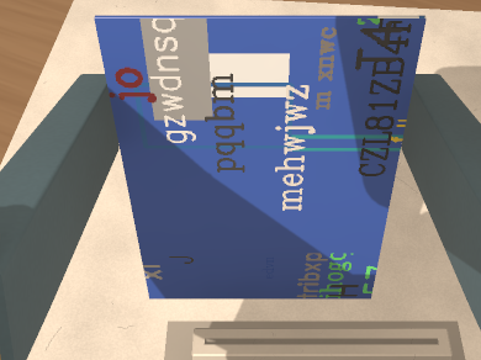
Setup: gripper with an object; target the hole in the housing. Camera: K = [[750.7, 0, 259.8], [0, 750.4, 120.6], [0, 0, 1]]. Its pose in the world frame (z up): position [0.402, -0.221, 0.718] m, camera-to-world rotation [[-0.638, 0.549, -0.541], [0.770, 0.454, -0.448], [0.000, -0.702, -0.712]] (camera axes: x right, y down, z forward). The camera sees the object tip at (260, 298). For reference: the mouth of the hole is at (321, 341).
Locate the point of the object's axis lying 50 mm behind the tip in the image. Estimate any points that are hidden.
(260, 162)
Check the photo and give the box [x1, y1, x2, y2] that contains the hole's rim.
[207, 338, 435, 344]
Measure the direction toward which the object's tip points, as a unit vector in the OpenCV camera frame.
[0.00, 0.70, 0.71]
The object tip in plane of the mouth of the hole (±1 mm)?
yes
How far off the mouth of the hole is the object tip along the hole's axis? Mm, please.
0.1 mm
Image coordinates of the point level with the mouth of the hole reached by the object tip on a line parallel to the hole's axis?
(260, 298)
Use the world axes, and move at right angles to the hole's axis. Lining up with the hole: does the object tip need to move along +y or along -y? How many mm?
+y, 18.3 mm
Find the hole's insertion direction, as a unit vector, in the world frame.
[0.00, 0.00, -1.00]
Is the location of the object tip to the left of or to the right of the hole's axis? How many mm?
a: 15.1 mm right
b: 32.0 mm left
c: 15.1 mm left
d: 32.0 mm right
c
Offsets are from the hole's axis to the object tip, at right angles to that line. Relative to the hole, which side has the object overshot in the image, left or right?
Left
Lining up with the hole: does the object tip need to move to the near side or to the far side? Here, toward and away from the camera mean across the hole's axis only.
near side
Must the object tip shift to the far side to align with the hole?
no
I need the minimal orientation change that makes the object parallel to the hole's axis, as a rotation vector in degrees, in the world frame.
[0, 0, 0]
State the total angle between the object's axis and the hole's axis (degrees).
0.0°
